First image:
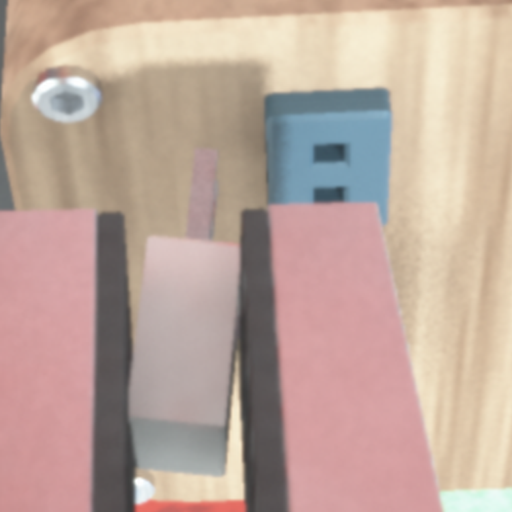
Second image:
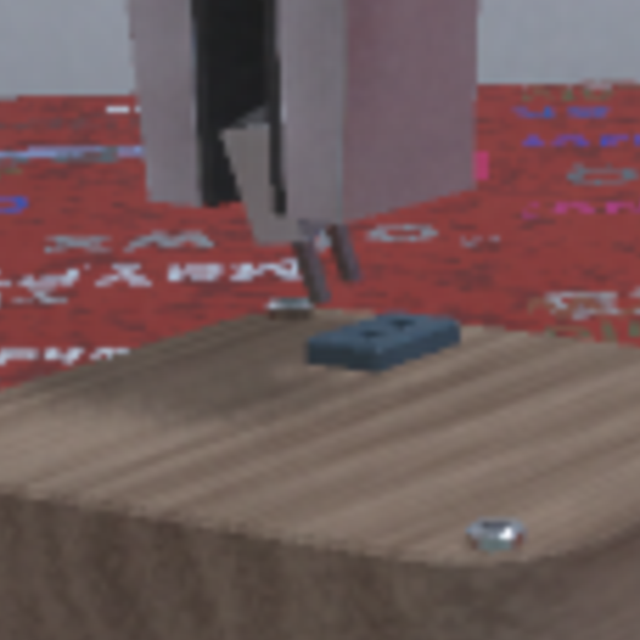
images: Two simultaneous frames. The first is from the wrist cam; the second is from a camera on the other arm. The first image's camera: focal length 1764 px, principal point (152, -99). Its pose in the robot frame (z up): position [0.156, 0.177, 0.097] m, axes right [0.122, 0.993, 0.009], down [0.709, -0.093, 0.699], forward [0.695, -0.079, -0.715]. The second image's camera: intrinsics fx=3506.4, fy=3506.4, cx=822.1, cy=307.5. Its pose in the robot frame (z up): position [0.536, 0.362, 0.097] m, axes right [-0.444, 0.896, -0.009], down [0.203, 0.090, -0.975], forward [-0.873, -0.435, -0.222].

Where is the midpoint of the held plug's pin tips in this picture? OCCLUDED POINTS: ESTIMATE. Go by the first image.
(207, 168)

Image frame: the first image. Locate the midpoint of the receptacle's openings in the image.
(329, 178)

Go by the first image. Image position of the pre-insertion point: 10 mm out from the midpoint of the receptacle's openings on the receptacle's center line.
(341, 298)

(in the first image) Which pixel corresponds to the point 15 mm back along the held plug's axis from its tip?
(184, 381)

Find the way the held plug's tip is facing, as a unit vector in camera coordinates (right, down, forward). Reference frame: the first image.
[0.11, -0.84, 0.53]

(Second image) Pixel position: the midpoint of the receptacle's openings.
(382, 328)

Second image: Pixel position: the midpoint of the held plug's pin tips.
(337, 291)

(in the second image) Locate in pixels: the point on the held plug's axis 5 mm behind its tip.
(322, 245)

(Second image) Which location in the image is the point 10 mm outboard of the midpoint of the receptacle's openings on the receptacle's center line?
(378, 226)

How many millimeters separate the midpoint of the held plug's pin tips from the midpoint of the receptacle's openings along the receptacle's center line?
2 mm

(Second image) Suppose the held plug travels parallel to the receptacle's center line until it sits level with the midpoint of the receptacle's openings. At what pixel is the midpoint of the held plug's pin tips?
(337, 310)

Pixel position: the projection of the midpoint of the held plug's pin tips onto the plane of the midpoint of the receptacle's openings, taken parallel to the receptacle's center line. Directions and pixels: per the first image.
(206, 146)

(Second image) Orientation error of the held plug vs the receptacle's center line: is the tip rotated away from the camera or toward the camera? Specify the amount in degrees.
Away, 5°

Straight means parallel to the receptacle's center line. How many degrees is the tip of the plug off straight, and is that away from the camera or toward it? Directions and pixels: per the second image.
5°, away from the camera

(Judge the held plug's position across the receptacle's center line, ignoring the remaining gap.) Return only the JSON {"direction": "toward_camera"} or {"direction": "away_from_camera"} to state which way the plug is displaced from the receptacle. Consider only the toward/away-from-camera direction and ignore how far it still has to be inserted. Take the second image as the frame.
{"direction": "away_from_camera"}

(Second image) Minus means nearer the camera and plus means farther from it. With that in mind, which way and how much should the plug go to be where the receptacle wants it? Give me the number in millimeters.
-9 mm

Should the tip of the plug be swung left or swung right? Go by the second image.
It should be swung left.

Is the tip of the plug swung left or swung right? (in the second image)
It's swung right.

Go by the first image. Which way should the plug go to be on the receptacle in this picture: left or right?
right

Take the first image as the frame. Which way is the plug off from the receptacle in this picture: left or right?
left
